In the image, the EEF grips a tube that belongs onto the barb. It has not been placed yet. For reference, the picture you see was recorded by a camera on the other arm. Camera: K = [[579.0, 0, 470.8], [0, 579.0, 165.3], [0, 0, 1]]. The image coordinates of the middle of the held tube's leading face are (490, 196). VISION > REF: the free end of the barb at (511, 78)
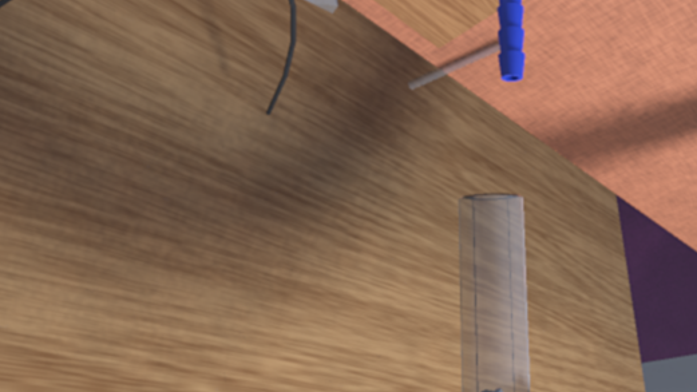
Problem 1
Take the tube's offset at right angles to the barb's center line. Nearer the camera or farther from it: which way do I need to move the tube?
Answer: Farther from it.
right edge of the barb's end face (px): (522, 77)
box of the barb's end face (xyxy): [501, 74, 522, 81]
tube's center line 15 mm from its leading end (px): (493, 307)
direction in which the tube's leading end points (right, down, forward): [-0.02, -0.99, 0.16]
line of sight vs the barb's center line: 71 deg
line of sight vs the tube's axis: 84 deg
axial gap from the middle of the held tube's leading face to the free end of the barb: 20.8 mm
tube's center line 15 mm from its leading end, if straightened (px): (492, 308)
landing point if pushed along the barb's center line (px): (488, 54)
